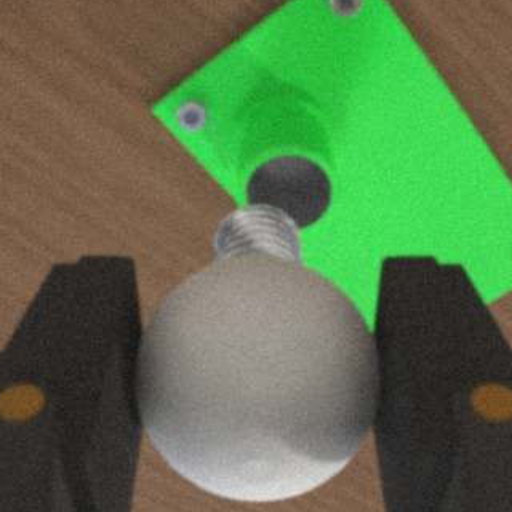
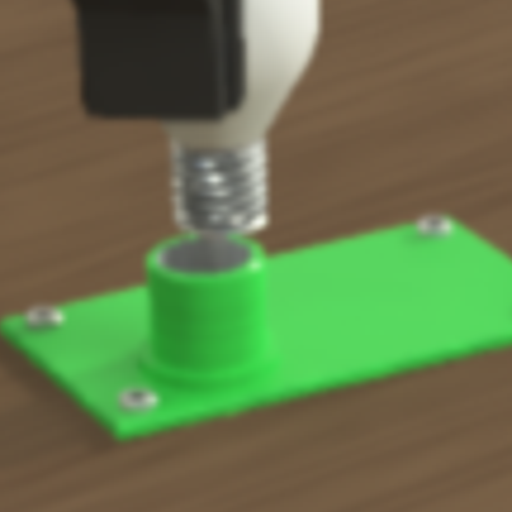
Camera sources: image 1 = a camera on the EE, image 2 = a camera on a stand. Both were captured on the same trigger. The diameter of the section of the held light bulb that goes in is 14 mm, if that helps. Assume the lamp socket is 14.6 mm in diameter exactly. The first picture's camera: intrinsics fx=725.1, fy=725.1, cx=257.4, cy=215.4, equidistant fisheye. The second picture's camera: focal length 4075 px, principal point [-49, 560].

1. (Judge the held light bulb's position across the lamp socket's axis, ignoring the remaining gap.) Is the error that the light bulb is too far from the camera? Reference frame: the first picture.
Yes
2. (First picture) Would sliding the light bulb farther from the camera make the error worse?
Yes
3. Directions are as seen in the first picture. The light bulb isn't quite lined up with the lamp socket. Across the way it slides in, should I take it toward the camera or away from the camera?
toward
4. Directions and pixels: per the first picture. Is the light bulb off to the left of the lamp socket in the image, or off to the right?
It's off to the left.
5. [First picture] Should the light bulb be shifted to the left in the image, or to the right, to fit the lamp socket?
It should be shifted to the right.
